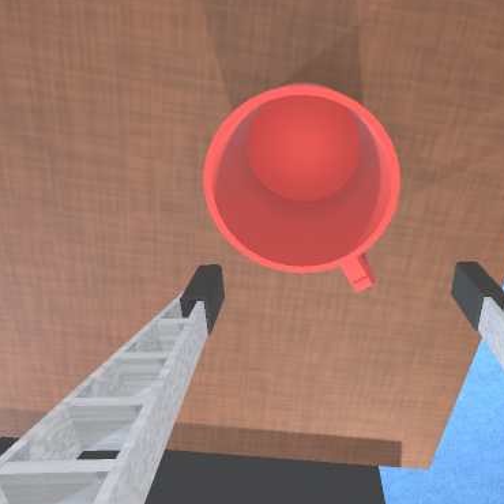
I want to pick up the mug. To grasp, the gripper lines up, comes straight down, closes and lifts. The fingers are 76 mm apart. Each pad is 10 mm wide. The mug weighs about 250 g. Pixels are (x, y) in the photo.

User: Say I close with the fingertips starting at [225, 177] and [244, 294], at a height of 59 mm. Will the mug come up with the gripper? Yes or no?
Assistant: No
